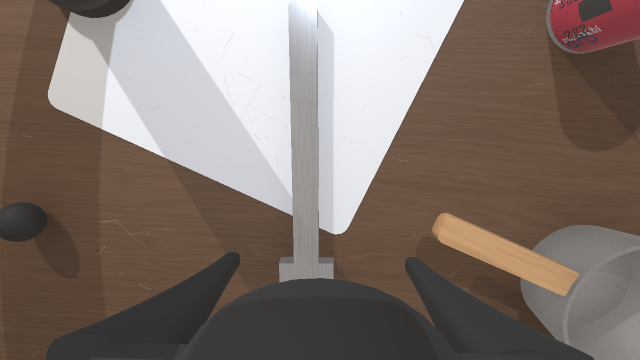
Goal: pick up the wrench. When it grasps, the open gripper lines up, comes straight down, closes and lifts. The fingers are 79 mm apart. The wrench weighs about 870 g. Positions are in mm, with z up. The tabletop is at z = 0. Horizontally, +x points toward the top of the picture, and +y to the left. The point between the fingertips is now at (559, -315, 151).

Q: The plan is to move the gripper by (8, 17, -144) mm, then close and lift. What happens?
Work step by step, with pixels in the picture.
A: Open fingertips: (264, 184) and (348, 186)
Their height above the table: 7 mm
Way in: clear.
The fingers overlap it by 7 mm from their tips.
Width at the pads: 23 mm
Once gripped, the pads press on it head-on.
Weight: about 870 g
Center of mass: (305, 185), 0 mm horizontally from the middle of where it's gripped
The pads can hold that.
Answer: It's held firmly, and lifts cleanly.

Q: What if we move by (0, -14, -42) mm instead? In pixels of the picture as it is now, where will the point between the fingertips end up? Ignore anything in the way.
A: (345, 231)

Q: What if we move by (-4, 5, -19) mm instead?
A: (314, 252)
